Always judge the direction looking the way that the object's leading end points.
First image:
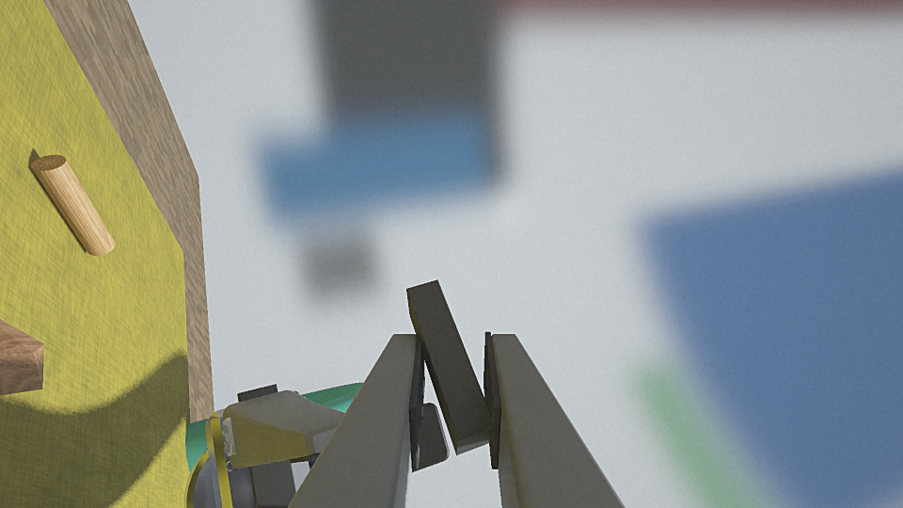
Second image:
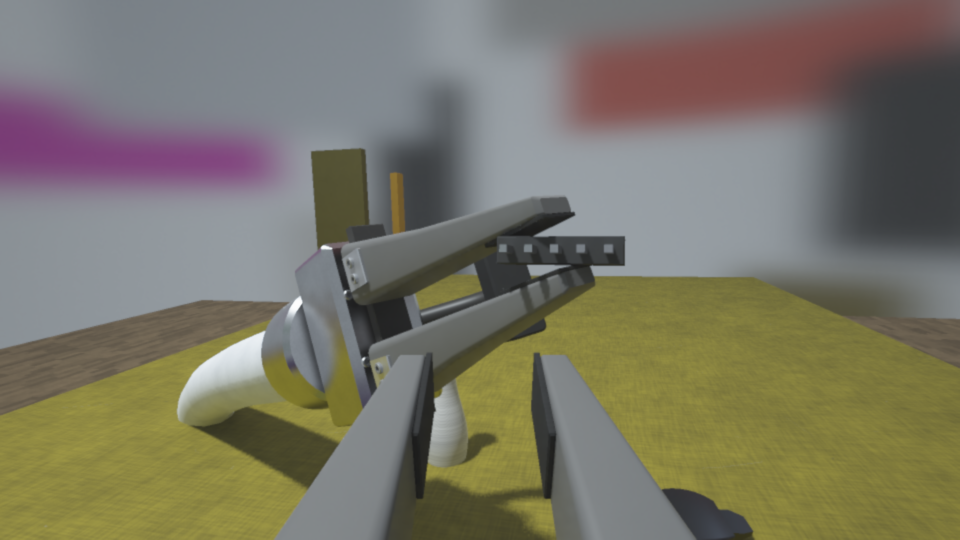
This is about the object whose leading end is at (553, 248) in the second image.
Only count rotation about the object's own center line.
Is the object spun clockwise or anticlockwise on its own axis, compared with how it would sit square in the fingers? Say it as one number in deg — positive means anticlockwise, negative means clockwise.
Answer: +19.5
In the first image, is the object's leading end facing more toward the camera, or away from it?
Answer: Away
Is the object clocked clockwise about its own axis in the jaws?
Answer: No
